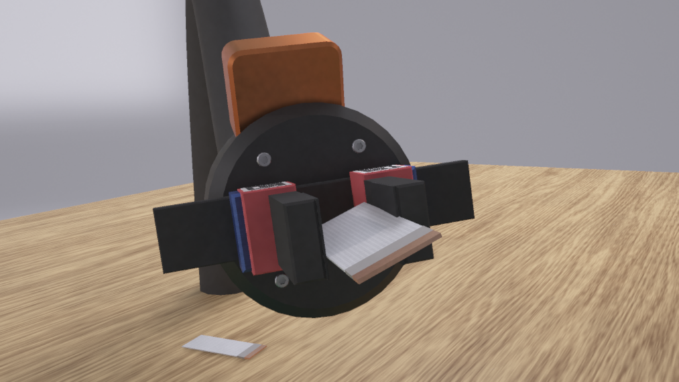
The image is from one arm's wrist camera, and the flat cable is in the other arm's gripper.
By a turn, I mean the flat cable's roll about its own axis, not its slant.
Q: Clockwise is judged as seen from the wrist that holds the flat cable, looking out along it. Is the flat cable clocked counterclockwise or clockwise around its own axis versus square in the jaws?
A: Clockwise
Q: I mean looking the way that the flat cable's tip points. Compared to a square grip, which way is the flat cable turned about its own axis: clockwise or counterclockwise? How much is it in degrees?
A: Clockwise, 18°
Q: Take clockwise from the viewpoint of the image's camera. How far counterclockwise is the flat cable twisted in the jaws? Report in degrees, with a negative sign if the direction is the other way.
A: +18
